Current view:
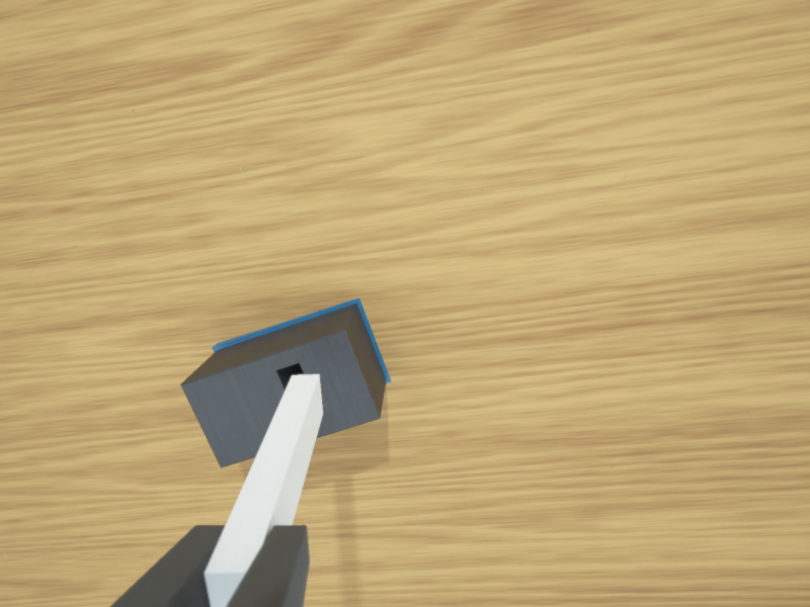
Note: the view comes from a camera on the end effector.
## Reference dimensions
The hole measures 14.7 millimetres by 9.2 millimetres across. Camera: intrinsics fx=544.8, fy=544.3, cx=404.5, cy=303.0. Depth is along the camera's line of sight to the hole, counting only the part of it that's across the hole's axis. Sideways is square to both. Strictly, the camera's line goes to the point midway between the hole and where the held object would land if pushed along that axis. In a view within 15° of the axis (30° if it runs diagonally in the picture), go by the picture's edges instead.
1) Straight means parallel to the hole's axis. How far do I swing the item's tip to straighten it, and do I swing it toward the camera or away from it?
3°, away from the camera

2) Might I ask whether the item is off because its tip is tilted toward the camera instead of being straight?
Yes

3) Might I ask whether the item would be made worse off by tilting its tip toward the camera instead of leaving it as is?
Yes

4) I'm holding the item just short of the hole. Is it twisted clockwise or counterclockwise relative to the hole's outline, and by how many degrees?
Clockwise, 17 degrees.

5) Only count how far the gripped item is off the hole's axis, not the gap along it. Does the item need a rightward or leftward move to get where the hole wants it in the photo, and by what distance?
Leftward, 5.5 mm

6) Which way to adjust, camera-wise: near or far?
Far.

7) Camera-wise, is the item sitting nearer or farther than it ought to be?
nearer

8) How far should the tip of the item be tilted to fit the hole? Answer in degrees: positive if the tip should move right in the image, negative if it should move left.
+3°

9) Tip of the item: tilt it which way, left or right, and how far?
3° to the right

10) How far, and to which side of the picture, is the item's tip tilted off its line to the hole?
3° to the left
